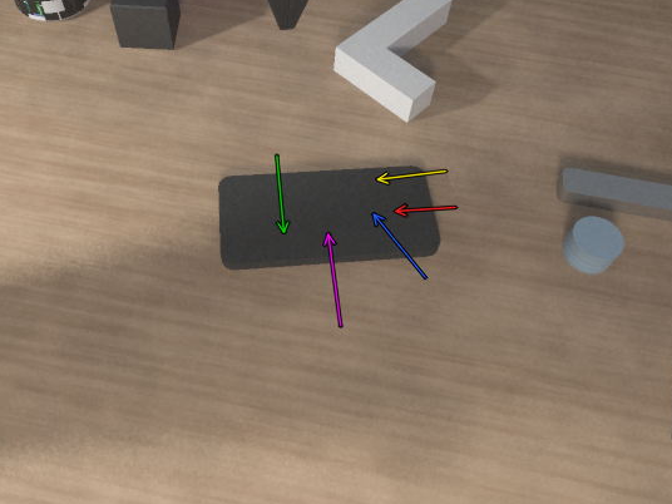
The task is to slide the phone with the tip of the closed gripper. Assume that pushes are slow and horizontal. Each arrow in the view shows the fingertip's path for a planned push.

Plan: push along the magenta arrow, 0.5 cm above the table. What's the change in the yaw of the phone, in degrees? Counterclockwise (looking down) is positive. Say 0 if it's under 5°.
0
